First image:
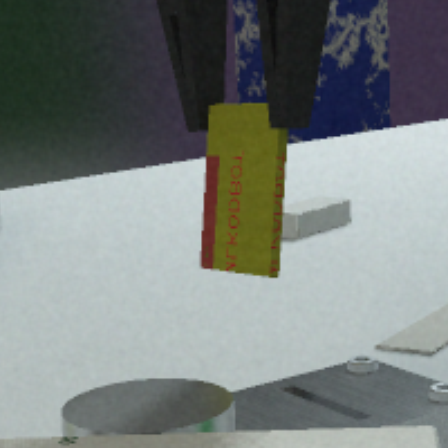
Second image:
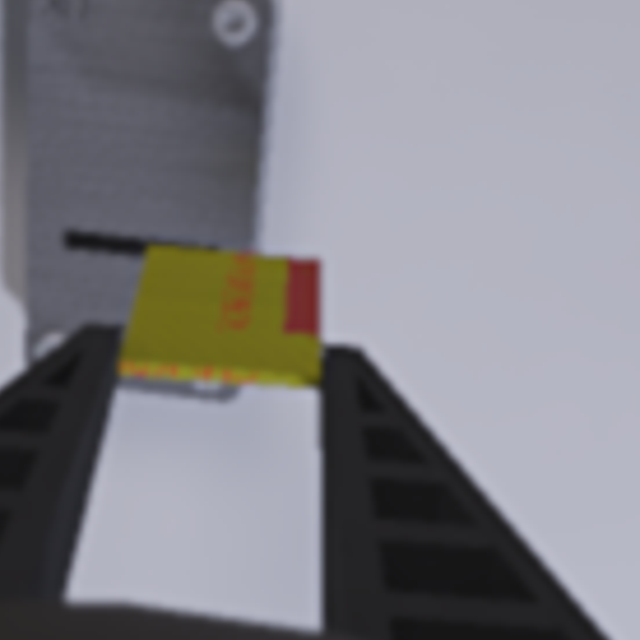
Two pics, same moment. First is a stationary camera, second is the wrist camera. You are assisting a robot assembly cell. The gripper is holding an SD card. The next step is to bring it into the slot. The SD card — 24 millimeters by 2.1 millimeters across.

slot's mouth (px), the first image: (324, 402)
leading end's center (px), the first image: (238, 272)
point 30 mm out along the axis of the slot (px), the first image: (318, 246)
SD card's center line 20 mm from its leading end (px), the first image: (244, 167)
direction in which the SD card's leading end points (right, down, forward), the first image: [-0.07, 1.00, 0.07]
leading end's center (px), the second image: (235, 257)
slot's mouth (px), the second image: (141, 247)
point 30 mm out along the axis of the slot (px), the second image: (98, 301)
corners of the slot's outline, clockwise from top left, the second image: (63, 228), (220, 247), (219, 266), (62, 248)
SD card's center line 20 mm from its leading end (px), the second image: (225, 327)
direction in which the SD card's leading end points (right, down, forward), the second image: [0.04, -0.57, 0.82]
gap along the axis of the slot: 23.3 mm
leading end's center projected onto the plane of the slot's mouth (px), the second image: (254, 219)
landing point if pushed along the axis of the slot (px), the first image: (244, 389)
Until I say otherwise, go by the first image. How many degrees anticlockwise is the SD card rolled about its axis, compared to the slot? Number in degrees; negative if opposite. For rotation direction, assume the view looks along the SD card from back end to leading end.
0
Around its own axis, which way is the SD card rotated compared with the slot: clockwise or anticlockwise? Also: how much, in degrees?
0°
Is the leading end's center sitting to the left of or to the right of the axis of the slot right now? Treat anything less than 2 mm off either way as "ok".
left
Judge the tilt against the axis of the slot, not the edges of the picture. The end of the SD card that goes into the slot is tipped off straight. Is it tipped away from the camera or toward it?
toward
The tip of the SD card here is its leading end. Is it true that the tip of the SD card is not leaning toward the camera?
No
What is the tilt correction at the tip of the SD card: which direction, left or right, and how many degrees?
Right, 6°
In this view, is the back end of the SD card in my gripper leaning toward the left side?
No
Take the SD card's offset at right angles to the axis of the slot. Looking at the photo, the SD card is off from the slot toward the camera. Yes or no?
No
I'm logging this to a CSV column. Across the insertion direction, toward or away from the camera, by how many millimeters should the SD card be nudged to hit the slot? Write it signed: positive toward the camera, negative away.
10.7
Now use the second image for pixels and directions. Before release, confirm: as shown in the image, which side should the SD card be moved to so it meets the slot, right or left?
Left
